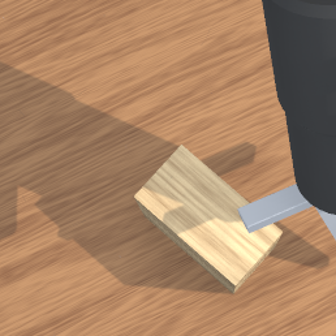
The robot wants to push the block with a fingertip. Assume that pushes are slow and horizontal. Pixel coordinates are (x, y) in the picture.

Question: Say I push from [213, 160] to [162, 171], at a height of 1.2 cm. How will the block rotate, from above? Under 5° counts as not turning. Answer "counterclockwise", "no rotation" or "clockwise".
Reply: counterclockwise
